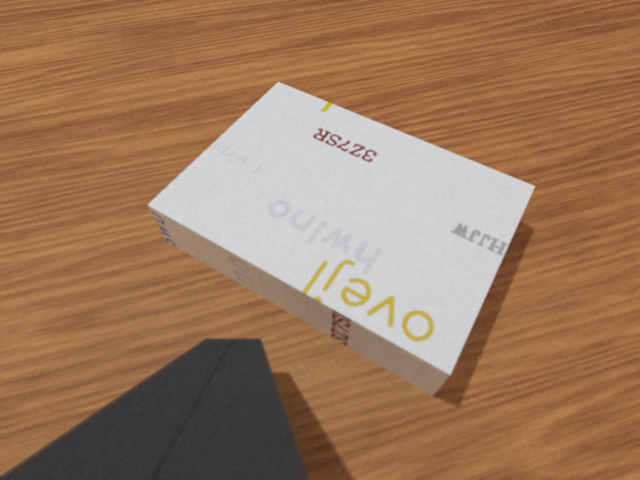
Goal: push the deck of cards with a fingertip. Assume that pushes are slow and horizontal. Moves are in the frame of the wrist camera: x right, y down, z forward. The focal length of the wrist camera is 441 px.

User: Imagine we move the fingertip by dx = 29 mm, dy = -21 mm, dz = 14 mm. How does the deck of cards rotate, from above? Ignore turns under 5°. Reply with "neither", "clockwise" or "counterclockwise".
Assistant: counterclockwise

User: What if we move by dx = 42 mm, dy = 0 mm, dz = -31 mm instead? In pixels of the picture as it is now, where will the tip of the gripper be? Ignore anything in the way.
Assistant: (481, 428)

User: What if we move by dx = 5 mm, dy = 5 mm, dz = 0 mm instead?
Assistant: (260, 389)
